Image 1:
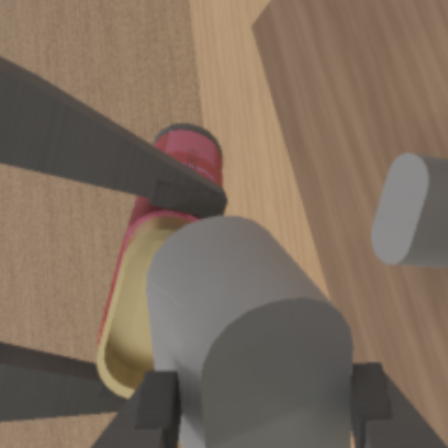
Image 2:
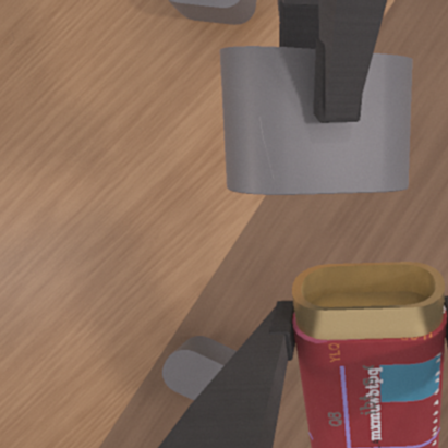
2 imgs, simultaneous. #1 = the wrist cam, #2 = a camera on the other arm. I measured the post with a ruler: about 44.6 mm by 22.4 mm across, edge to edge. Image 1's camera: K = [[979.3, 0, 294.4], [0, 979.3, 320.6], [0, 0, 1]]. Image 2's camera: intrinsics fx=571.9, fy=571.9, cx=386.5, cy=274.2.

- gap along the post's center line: 26.2 mm
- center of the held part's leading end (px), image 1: (217, 326)

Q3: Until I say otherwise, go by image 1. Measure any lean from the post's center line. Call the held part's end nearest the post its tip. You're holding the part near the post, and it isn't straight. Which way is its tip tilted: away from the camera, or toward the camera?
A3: toward
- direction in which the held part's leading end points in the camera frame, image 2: [-0.02, 0.96, 0.26]
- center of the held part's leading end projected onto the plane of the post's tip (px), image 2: (327, 263)
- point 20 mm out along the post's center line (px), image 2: (366, 226)
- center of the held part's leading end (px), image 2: (320, 187)

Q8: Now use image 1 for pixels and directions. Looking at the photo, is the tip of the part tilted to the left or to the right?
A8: To the left.

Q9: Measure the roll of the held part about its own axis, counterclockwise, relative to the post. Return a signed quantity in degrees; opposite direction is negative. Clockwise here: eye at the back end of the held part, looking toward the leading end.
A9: 21

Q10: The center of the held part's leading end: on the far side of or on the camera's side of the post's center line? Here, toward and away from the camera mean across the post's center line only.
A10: camera's side
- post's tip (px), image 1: (156, 318)
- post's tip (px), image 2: (368, 284)
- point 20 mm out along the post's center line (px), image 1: (150, 353)
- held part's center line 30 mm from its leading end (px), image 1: (270, 406)
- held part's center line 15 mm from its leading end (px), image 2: (319, 132)
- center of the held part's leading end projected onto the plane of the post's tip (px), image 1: (218, 283)

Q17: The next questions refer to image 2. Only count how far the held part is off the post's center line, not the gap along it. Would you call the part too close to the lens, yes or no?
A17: No
